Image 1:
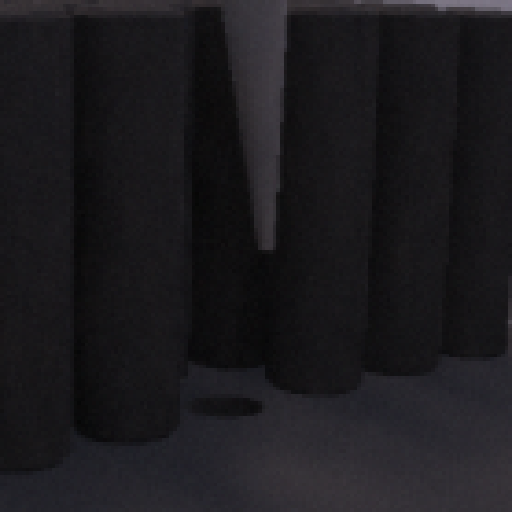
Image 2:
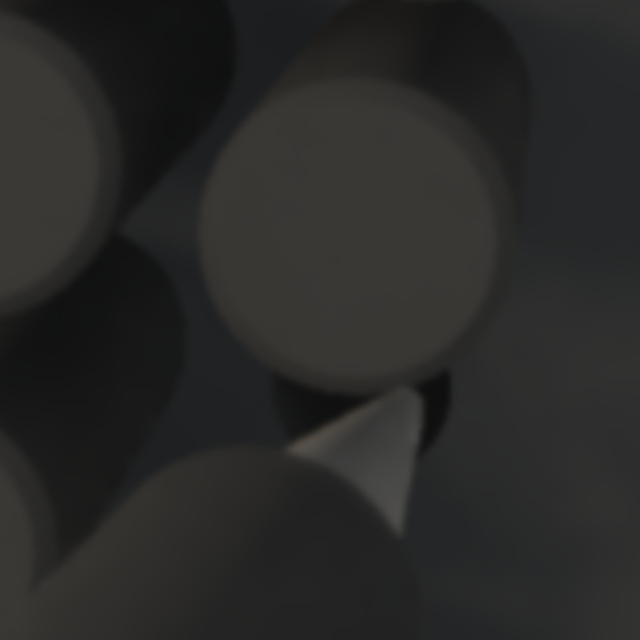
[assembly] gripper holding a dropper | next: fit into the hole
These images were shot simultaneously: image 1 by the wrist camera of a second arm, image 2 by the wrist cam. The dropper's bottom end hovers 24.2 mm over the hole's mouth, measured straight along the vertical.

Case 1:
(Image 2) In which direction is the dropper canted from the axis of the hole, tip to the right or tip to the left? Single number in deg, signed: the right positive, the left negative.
5
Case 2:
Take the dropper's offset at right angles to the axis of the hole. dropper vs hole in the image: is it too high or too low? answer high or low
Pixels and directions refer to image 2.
high
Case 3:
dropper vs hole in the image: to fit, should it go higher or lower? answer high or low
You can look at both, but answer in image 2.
low
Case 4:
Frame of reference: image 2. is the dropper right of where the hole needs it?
yes
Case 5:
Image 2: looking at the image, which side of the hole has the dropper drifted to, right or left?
right
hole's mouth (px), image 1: (224,406)
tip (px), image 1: (266,249)
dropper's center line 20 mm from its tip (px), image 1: (259,114)
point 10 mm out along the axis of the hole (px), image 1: (226,342)
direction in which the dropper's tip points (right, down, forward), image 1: [0.06, 0.93, 0.35]
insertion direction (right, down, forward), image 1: [-0.02, 0.91, 0.41]
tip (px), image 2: (404,407)
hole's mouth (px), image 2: (361,389)
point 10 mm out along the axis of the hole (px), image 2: (352,420)
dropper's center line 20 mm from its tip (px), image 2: (350,480)
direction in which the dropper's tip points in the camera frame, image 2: [0.24, -0.12, 0.96]
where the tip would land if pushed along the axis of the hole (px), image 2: (422,334)
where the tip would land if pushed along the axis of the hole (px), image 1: (260,405)
